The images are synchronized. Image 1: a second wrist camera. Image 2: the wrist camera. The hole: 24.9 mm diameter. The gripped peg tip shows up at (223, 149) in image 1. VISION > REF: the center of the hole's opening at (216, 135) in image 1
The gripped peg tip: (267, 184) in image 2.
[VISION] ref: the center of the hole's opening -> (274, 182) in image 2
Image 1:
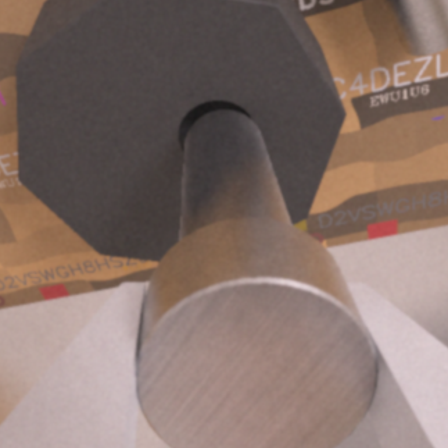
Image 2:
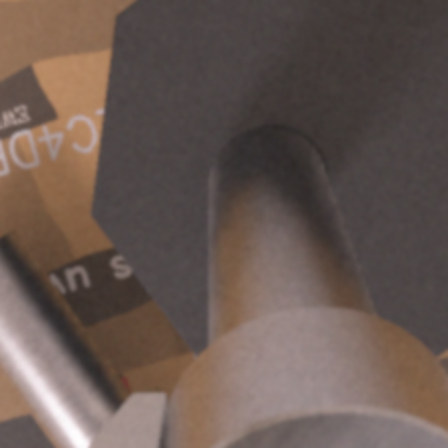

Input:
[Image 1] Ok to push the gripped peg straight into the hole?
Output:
No. Swing the gripped peg's rear end 16° away from the camera, pivoting on its leading end. Move the gripped peg 1.9 mm left. Then push it straight in.
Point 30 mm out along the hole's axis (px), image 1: (220, 191)
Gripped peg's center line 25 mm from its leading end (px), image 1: (227, 176)
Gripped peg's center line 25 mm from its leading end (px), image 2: (274, 228)
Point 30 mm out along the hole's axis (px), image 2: (282, 191)
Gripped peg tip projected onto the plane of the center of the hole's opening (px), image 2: (265, 182)
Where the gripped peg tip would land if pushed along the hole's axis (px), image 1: (222, 135)
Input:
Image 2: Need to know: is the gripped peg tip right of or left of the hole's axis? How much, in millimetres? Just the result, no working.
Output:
1.9 mm left
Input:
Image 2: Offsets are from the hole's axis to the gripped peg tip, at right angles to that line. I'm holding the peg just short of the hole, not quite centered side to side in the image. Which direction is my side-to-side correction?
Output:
Rightward.
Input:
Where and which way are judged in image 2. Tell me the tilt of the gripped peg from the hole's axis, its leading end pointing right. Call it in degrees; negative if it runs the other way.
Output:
-1
